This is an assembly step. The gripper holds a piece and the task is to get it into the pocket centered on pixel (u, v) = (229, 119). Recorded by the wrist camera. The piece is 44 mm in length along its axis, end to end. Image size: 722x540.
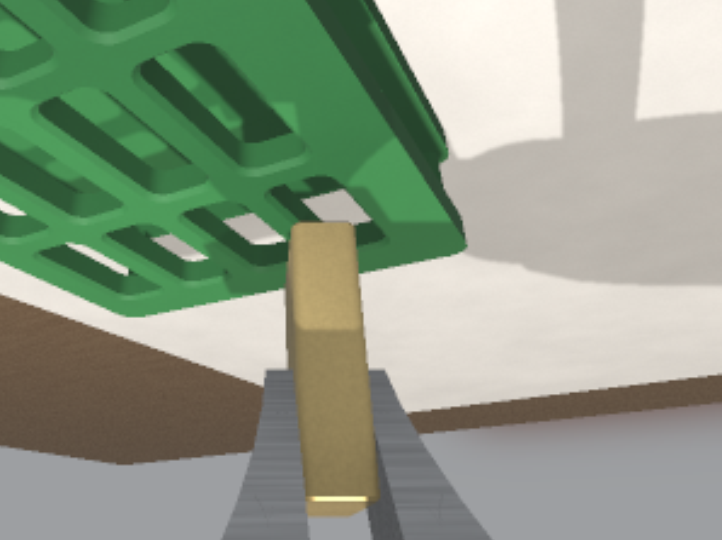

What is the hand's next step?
Roll the piece 29.1° anticlockwise, as seen from its back end. Shift the piece 16 mm to the left and 30 mm nearer to the camera. Then push it straight in.

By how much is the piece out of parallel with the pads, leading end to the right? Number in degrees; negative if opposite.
0.0

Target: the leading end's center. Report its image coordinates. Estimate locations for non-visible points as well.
[316, 258]

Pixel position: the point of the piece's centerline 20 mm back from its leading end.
[321, 358]

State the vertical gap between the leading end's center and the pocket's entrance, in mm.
13

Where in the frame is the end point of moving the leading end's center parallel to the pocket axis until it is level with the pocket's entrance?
[312, 200]
